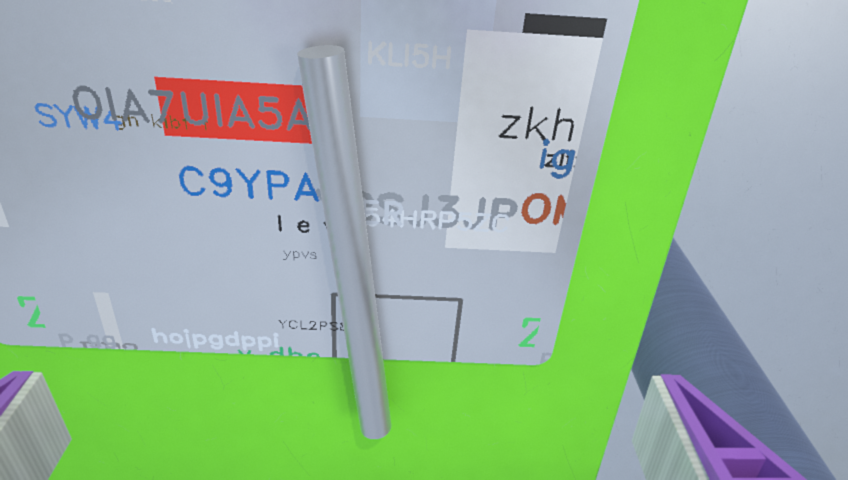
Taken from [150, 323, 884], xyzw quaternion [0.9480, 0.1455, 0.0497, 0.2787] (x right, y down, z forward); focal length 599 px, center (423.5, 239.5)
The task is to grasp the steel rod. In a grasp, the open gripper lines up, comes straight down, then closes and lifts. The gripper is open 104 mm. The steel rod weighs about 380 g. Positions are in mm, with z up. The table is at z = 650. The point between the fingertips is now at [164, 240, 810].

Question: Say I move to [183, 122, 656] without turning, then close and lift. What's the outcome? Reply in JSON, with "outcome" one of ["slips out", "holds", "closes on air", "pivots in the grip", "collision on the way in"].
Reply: {"outcome": "holds"}

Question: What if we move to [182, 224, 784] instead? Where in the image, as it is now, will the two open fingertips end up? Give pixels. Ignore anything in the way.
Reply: [196, 381] and [641, 384]
